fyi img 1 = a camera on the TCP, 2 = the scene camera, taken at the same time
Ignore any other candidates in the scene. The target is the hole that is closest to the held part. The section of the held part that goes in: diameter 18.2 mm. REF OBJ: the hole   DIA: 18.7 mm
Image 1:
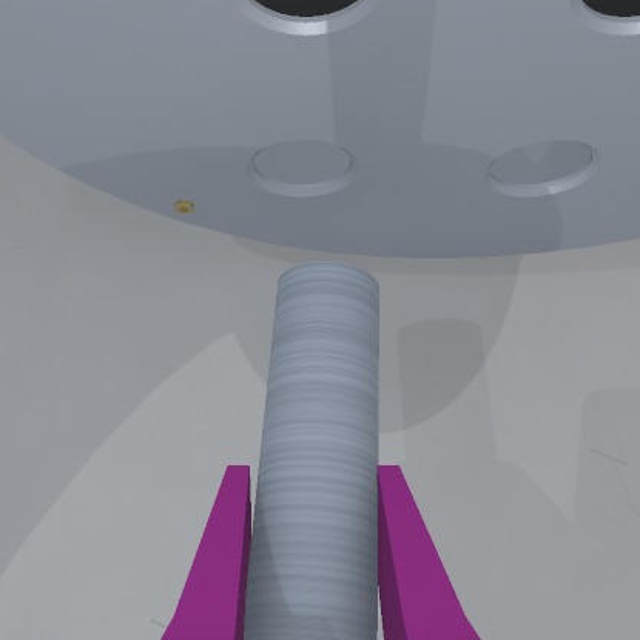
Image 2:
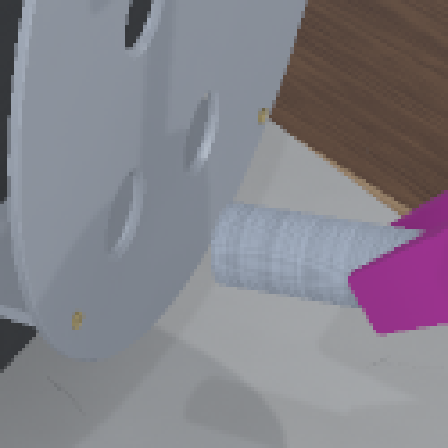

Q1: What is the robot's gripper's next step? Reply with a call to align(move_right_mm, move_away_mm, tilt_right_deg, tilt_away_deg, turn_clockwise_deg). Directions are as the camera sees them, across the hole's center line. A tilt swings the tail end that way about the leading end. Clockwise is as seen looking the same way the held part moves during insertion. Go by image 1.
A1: align(-4.4, -2.7, 4, 10, 0)
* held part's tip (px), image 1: x=328, y=288
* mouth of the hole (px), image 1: x=302, y=170
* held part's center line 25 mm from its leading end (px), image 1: x=320, y=425
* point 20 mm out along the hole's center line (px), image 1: x=303, y=268
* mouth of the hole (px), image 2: x=125, y=214
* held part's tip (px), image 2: x=229, y=243
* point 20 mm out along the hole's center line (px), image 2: x=210, y=238
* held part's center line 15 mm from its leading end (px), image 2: x=292, y=254
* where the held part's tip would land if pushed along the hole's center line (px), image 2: x=132, y=216
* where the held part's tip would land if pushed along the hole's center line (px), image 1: x=325, y=177
